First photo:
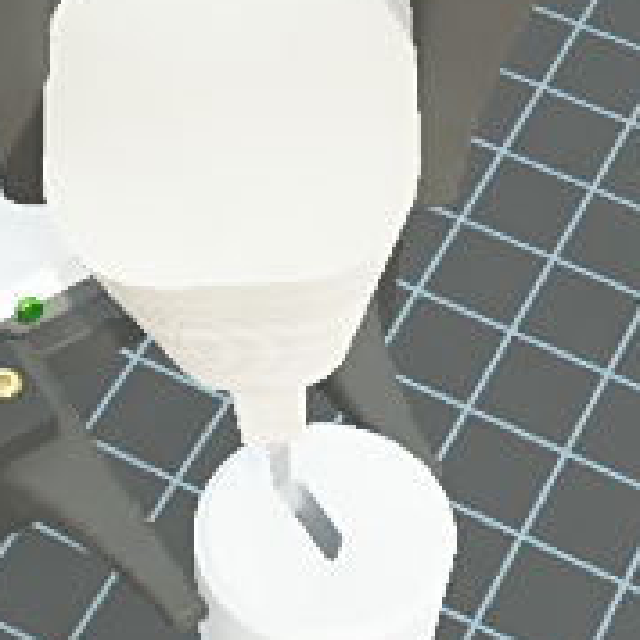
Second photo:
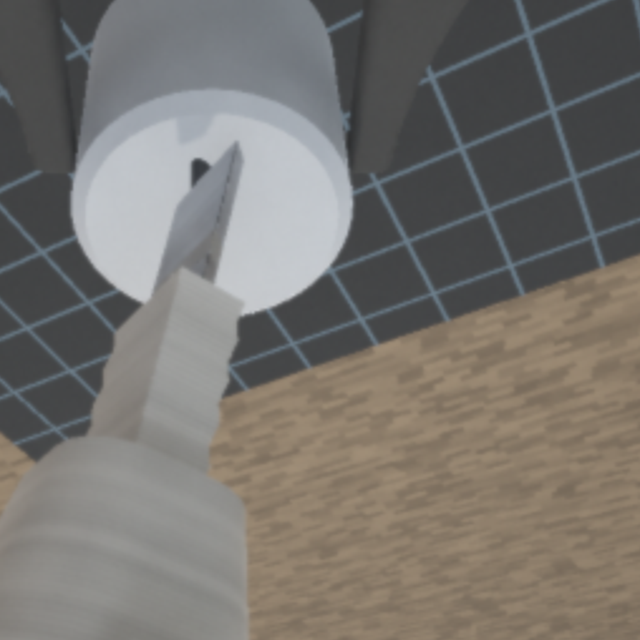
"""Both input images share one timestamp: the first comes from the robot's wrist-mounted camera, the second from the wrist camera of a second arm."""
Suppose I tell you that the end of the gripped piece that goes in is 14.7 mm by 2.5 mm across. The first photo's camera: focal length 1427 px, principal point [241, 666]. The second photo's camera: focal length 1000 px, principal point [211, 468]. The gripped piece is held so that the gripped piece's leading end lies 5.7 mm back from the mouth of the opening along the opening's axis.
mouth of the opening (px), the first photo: [310, 515]
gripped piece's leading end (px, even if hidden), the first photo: [282, 445]
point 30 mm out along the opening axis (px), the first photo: [320, 394]
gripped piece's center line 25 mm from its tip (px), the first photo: [271, 376]
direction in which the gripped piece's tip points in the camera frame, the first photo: [0.09, 0.21, 0.97]
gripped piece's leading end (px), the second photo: [214, 177]
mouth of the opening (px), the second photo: [206, 210]
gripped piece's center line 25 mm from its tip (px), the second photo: [172, 336]
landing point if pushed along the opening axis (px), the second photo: [214, 150]
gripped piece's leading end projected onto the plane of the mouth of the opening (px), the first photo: [281, 466]
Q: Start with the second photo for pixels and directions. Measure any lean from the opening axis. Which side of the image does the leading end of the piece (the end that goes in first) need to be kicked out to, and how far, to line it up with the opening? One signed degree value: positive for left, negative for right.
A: 11°
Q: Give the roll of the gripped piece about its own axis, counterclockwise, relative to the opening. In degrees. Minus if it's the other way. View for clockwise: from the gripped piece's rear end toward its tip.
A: -31
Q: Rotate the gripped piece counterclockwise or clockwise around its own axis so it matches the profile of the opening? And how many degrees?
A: 31° counterclockwise
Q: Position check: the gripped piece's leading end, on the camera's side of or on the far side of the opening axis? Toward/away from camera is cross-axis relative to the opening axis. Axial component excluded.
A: camera's side
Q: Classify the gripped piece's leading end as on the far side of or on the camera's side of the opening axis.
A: camera's side
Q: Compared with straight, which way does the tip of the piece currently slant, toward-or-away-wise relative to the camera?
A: Toward the camera
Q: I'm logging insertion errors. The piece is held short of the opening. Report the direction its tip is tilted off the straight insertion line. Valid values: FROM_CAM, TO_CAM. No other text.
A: TO_CAM
